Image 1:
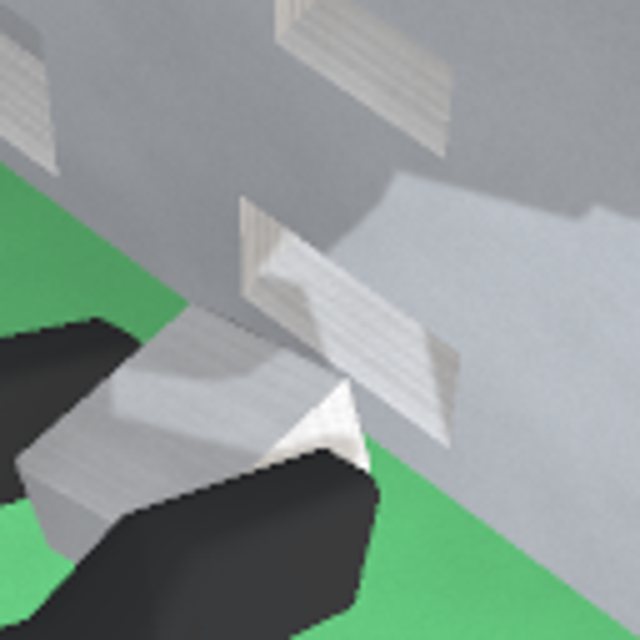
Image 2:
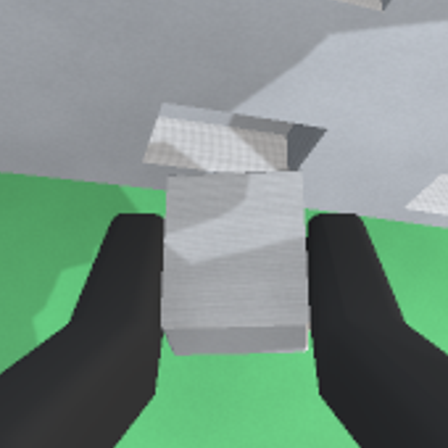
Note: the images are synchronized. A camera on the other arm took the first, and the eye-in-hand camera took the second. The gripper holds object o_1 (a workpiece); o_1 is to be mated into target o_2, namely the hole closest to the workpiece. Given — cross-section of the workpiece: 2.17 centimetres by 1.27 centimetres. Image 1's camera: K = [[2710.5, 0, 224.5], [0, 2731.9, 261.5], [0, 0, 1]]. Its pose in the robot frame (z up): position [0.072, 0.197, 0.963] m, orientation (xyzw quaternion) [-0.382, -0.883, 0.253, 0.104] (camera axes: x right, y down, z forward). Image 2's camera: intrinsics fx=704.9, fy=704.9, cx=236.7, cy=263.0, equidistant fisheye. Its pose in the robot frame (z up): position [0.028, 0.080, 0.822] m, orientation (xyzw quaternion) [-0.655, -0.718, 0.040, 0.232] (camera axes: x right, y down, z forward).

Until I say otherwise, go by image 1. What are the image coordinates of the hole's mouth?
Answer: (346, 323)
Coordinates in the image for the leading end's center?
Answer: (284, 381)
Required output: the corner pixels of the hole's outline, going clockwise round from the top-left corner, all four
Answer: (240, 195), (461, 354), (449, 448), (241, 295)
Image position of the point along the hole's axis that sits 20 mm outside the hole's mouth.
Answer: (220, 454)
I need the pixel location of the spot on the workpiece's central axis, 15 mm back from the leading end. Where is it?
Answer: (184, 473)
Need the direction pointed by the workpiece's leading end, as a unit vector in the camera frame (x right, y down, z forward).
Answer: [0.68, -0.59, 0.45]
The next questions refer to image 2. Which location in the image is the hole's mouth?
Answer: (231, 145)
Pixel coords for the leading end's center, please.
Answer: (237, 191)
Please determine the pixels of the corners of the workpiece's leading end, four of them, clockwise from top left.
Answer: (171, 175), (298, 169), (298, 207), (181, 211)
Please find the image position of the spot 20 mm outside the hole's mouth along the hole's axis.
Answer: (232, 248)
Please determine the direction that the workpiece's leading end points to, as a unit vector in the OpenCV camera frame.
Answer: [0.00, -0.89, 0.45]
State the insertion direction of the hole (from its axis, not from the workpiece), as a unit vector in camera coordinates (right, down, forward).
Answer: [-0.01, -0.93, 0.37]
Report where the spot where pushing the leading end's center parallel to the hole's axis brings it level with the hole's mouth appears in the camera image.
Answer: (236, 139)
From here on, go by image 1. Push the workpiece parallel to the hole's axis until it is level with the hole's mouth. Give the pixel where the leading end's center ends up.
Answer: (349, 314)
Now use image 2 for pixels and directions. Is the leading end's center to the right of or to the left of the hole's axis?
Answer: right
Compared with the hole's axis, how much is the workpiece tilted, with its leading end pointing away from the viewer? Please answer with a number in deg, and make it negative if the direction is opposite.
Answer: +4.7
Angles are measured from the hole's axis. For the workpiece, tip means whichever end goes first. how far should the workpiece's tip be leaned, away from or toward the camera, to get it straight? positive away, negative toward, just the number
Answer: -4.7°
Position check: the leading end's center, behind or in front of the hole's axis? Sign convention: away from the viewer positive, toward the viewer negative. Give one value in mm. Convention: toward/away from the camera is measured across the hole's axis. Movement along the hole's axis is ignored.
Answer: -2.0
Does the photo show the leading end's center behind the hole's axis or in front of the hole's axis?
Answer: in front
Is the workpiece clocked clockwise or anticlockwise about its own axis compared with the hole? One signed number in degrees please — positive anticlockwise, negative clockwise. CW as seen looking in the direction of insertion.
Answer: +20.6
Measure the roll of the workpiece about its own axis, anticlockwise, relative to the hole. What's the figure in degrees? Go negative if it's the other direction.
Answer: +20.6
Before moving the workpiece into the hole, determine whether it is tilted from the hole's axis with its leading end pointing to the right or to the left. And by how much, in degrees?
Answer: right, 0.5°
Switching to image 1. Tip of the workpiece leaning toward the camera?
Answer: No
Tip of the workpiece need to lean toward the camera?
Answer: Yes
